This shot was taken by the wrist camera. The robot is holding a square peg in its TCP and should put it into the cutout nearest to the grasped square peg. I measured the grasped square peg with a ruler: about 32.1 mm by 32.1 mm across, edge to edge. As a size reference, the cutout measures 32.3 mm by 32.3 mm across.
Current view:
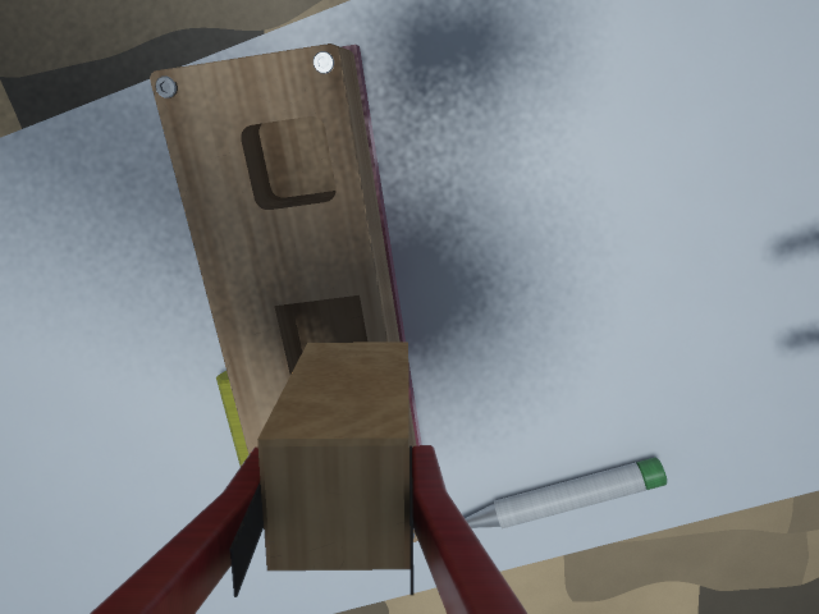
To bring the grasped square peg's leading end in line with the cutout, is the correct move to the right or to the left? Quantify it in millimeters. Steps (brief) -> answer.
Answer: Leading end at (359, 388), cutout at (324, 340)
Gap along the axis ≈ 36.2 mm
Pushed straight in, it lands at (369, 344)
Its miss has a component of 43.6 px to the right
Scale that way ≈ 2.64 px/mm
Offset = 43.6 / 2.64 = 16.5 mm
=> 16.5 mm left

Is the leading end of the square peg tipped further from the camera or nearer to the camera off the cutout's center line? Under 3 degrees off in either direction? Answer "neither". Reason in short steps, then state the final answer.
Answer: If it were straight, the square peg would be seen about 28° from end-on
It's seen about 22° from end-on
Its tail end leans 28 - 22 = 6° nearer to the camera, so its leading end points further from the camera
=> further

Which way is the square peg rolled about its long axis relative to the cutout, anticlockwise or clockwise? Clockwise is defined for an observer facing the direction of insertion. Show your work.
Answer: Across its leading end, its midline runs from (314, 388) to (405, 388)
Matched to the cutout, that would run from (314, 394) to (404, 382)
So it's rolled about 8° clockwise
=> clockwise
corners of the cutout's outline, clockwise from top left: (274, 305), (359, 295), (373, 373), (291, 383)
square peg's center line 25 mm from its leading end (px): (353, 420)
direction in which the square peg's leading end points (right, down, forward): [0.00, -0.24, 0.97]
